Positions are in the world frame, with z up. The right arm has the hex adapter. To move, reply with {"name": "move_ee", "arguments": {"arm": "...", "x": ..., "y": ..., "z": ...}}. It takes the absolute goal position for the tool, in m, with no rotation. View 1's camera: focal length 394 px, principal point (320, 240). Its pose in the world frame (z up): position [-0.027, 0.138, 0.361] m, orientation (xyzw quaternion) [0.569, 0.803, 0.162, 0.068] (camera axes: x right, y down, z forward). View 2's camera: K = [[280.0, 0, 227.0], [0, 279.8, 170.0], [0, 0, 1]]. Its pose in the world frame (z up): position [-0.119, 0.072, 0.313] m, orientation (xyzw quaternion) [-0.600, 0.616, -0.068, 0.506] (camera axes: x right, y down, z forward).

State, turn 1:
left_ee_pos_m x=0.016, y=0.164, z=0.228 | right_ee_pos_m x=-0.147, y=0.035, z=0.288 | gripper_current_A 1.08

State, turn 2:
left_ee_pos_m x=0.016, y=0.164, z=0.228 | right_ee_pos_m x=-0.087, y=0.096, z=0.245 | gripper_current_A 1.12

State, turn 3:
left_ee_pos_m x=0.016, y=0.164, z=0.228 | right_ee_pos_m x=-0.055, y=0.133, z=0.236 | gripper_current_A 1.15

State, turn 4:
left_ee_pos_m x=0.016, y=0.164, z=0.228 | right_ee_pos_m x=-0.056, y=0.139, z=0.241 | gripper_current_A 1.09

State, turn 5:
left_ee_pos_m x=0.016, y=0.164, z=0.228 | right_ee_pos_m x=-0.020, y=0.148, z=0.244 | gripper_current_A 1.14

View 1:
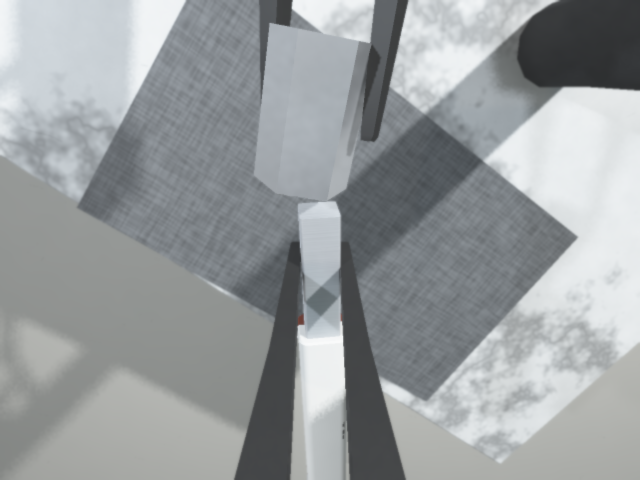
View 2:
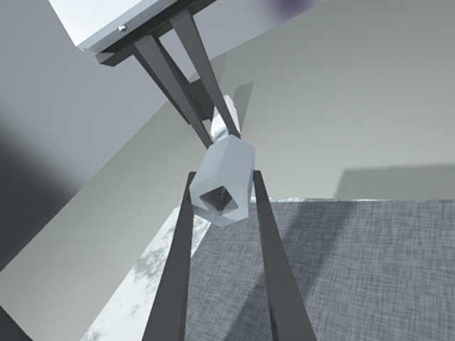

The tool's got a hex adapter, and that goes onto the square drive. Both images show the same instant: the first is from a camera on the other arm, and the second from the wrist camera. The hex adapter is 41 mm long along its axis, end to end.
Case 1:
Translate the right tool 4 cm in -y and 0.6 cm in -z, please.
{"name": "move_ee", "arguments": {"arm": "right", "x": -0.020, "y": 0.108, "z": 0.238}}

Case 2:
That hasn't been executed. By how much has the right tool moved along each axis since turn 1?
x=0.127, y=0.113, z=-0.044

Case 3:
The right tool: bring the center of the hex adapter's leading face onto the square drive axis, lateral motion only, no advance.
{"name": "move_ee", "arguments": {"arm": "right", "x": -0.022, "y": 0.153, "z": 0.242}}
